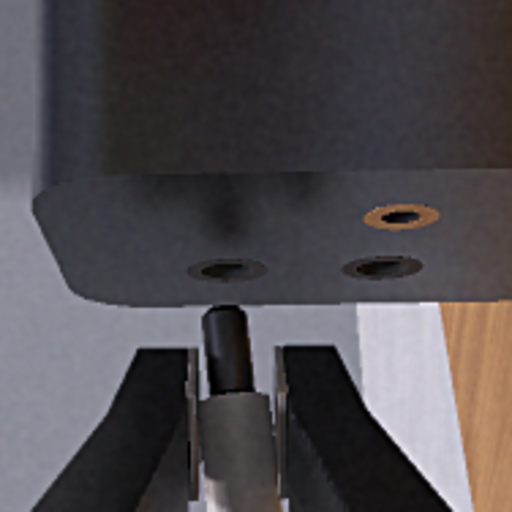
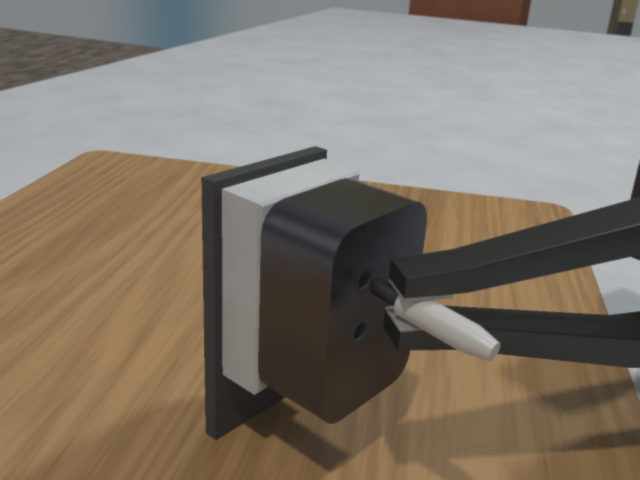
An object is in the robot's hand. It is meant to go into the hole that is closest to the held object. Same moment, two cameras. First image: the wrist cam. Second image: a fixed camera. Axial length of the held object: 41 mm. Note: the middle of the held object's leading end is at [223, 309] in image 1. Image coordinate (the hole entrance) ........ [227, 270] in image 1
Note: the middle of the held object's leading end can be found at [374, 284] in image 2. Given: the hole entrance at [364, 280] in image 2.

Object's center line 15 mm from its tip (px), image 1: [236, 433]
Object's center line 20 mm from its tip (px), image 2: [428, 315]
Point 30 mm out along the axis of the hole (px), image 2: [449, 317]
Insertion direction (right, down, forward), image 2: [-0.75, -0.31, 0.59]
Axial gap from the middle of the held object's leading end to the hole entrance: 4 mm
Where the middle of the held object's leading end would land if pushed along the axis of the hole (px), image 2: [362, 279]
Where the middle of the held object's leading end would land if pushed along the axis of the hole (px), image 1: [222, 273]

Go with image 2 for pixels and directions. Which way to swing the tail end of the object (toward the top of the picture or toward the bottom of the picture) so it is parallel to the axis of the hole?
Up

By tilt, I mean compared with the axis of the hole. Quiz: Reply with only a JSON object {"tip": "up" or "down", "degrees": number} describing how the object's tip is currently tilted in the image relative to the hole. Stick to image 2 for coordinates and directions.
{"tip": "up", "degrees": 5}

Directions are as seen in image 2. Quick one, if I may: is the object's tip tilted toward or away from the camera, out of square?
Toward

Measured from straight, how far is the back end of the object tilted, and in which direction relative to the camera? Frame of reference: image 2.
2°, away from the camera

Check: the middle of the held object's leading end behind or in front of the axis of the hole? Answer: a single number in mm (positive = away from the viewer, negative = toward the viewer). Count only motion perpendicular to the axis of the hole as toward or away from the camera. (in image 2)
-1
